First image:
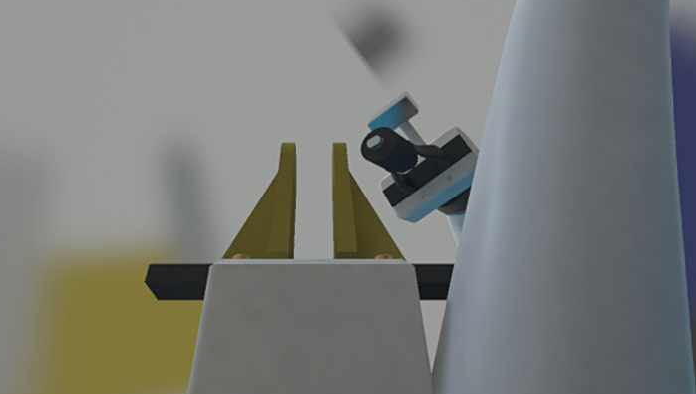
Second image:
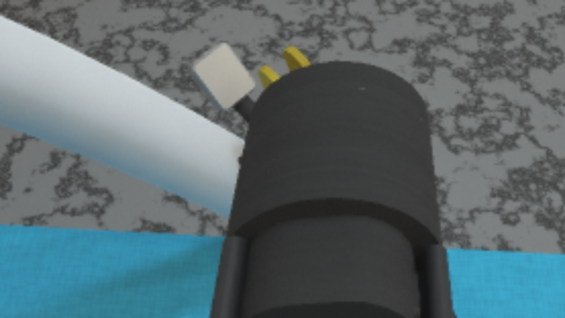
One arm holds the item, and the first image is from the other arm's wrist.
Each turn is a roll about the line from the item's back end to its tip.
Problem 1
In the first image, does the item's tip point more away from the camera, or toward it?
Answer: toward
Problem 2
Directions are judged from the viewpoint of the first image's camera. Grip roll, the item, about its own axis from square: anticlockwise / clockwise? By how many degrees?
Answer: clockwise, 9.5°
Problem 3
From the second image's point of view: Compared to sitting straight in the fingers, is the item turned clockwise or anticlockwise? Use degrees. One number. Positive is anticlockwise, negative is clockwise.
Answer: 9.5
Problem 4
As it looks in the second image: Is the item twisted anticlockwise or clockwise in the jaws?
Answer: anticlockwise
